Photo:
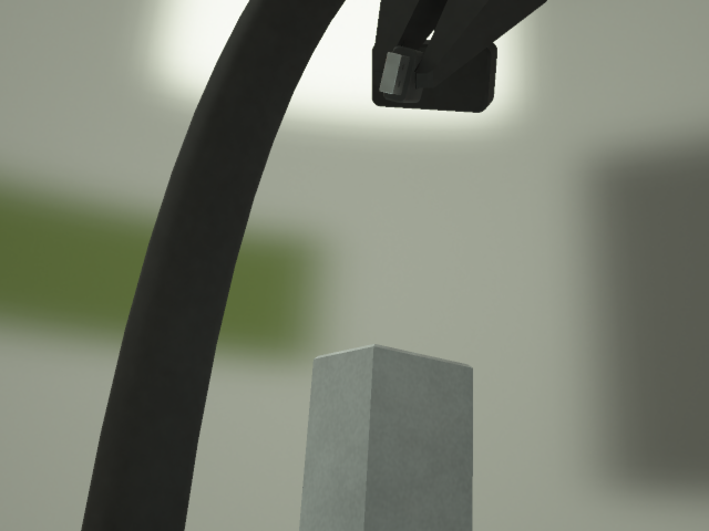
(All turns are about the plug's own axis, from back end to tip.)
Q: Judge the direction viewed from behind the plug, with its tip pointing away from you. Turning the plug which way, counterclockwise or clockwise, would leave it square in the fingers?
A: clockwise
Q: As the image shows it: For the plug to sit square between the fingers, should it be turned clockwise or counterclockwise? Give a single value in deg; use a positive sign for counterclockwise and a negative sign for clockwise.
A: 10.7
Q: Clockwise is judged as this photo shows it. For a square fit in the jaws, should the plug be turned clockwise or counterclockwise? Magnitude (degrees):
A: counterclockwise, 10.7 deg
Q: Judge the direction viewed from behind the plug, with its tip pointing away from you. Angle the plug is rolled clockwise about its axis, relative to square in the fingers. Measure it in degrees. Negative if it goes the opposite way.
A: -10.7
